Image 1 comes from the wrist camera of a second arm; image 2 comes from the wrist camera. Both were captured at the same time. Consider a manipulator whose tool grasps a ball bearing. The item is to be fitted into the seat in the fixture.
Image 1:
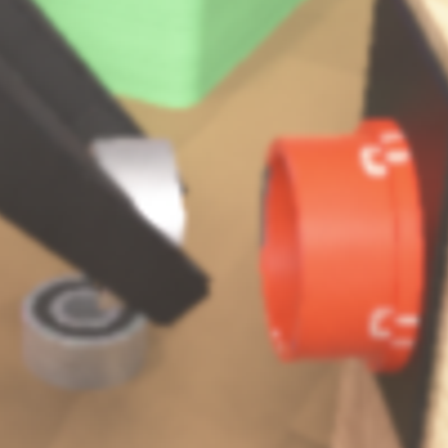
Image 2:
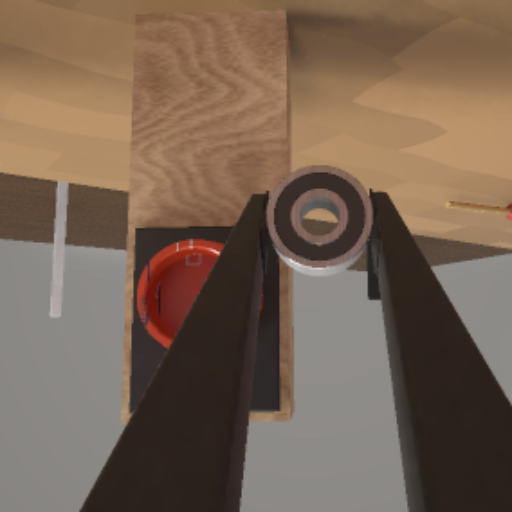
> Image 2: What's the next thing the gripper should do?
Shift the ball bearing 34.8 mm left and 16.8 mm down in the image. Then slide it straight in.
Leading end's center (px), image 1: (169, 221)
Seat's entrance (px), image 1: (279, 249)
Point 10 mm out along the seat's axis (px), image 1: (208, 252)
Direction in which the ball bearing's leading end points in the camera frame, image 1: [0.98, -0.05, 0.21]
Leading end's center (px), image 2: (319, 226)
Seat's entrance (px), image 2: (193, 294)
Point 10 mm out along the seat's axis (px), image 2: (184, 291)
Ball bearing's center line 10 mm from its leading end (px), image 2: (319, 217)
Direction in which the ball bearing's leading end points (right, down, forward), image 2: [0.02, 0.19, 0.98]
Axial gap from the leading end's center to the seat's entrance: 9.9 mm
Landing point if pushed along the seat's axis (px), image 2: (319, 234)
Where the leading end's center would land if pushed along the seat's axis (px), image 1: (232, 219)
